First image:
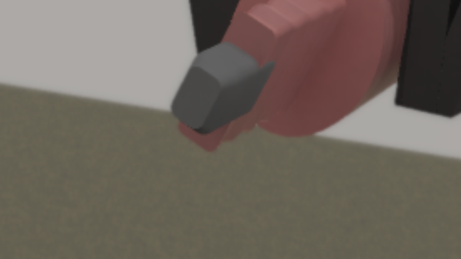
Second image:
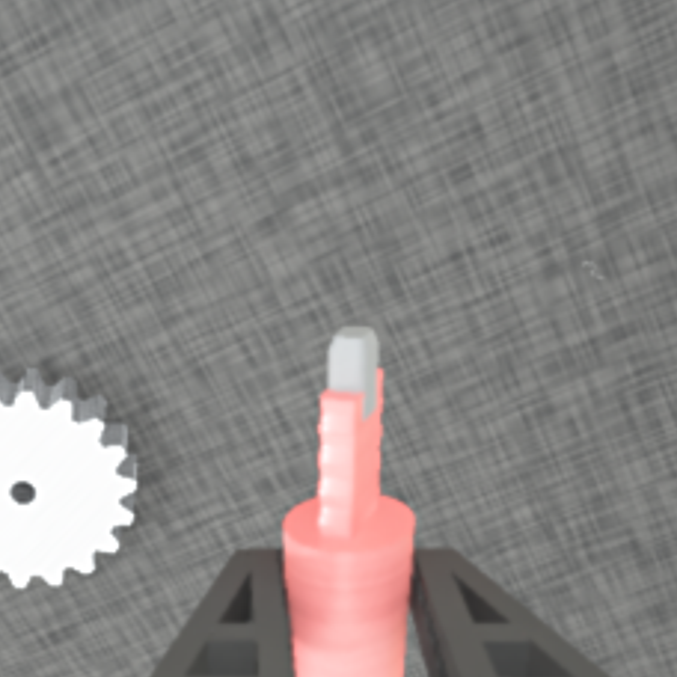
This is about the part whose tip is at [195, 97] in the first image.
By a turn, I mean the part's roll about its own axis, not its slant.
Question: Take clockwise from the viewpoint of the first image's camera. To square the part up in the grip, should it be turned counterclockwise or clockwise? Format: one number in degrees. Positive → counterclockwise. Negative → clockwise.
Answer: 21
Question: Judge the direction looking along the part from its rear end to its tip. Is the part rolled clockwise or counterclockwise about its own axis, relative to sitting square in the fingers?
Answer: counterclockwise
